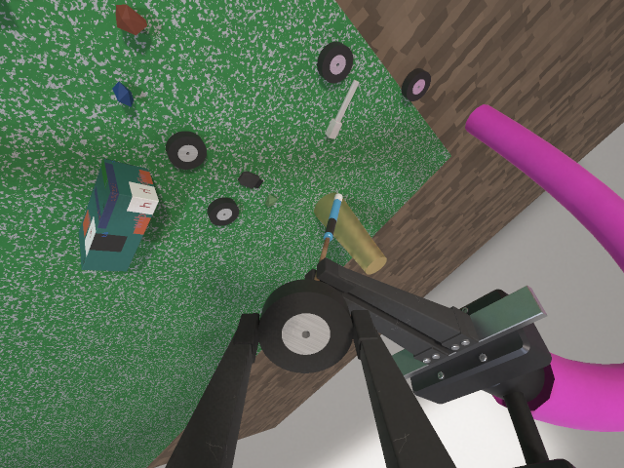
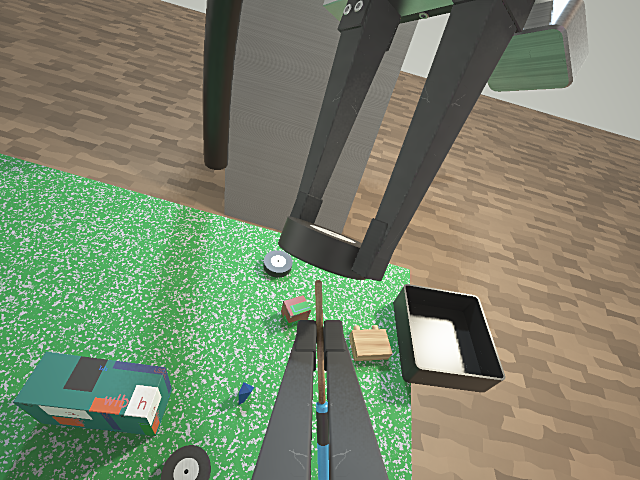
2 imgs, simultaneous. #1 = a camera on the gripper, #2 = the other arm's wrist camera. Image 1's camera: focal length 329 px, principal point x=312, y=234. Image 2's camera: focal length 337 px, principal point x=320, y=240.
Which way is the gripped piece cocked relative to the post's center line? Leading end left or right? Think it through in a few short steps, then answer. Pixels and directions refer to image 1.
Leading end at x=305, y=318
10 mm back along its center line: x=305, y=330
If it were straight, that would be at x=301, y=335
The difference has a component of 3.4 px right
At about 2.14 px/mm, that's 3.4 / 2.14 = 1.6 mm
Its tail end leans asin(1.6 / 10) = 9° that way, so its leading end points left
Final answer: left
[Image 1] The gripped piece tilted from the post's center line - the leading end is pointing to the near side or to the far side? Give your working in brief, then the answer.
Leading end at x=305, y=318
10 mm back along its center line: x=305, y=330
If it were straight, that would be at x=301, y=335
The difference has a component of 4.5 px to the near side
At about 1.27 px/mm, that's 4.5 / 1.27 = 3.5 mm
Its tail end leans asin(3.5 / 10) = 20° that way, so its leading end points to the far side
Final answer: far side
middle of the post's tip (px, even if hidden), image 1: x=309, y=308
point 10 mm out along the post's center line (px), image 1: x=305, y=323
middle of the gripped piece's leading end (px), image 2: x=322, y=260
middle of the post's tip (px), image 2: x=318, y=280
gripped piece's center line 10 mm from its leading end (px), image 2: x=330, y=240
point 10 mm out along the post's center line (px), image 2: x=317, y=258
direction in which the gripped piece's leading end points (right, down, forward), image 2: [-0.36, 0.93, 0.10]
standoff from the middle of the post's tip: 8.6 mm
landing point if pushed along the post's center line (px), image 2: x=322, y=279
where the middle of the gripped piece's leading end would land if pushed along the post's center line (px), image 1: x=309, y=304
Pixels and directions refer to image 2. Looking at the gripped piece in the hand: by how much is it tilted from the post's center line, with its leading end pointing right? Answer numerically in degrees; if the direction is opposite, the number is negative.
-23
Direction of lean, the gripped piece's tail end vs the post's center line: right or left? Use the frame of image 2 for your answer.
right
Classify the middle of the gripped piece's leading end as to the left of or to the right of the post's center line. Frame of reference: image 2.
right
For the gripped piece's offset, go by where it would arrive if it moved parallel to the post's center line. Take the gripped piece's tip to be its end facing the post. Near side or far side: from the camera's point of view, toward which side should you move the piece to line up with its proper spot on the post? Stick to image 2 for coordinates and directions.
Near side
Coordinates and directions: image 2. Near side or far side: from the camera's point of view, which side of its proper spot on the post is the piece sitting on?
Far side
